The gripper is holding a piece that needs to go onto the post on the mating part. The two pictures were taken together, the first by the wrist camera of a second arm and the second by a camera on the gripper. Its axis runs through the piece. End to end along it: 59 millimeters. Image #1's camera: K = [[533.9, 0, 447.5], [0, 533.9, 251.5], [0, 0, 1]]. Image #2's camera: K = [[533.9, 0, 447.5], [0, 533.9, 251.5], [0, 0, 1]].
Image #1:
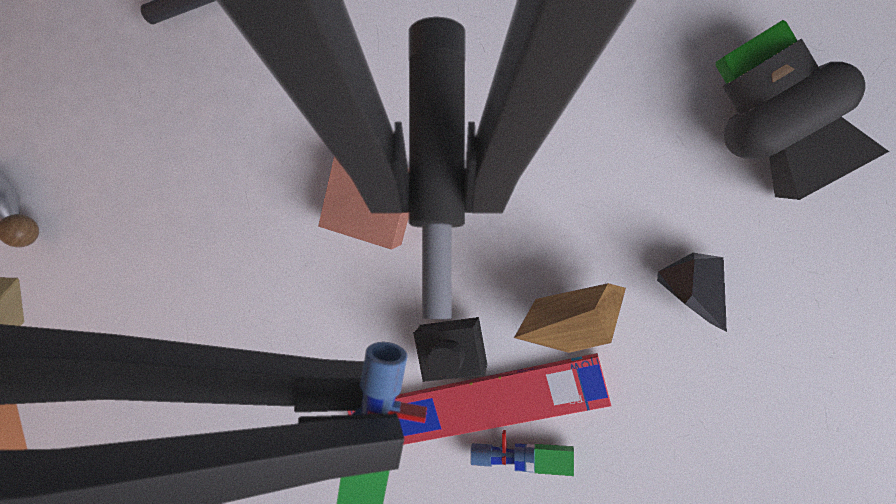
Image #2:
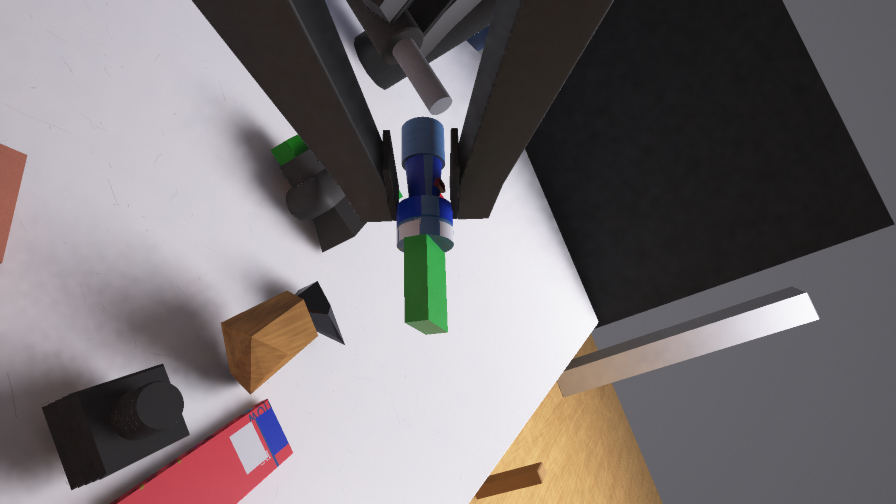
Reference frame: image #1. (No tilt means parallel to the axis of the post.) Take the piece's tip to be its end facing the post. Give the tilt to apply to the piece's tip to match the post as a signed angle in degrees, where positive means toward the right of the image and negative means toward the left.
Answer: -9°
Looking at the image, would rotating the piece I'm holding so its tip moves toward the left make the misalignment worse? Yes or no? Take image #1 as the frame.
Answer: No
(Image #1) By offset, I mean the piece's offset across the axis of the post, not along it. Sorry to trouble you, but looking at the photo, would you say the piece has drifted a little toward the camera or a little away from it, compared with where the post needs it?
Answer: away
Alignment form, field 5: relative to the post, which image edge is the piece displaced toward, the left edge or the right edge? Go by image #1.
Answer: Left edge
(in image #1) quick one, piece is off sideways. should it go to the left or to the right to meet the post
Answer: to the right
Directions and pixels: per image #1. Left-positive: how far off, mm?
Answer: 14.1 mm
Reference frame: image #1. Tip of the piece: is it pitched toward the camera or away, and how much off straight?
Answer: Toward, 26°
